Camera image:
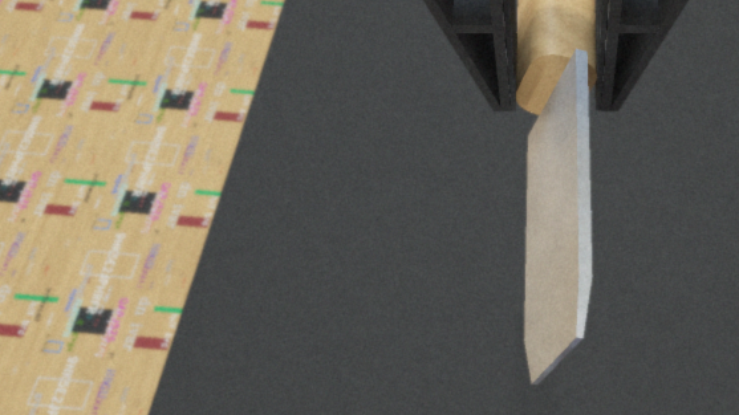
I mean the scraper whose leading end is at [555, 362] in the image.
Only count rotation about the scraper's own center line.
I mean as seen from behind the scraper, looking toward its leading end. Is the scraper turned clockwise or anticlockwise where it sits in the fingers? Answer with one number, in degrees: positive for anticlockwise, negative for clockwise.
20
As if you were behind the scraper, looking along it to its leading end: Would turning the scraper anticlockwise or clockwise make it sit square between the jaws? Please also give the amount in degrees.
20 degrees clockwise
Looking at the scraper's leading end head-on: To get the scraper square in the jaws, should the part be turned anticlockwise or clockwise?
Anticlockwise
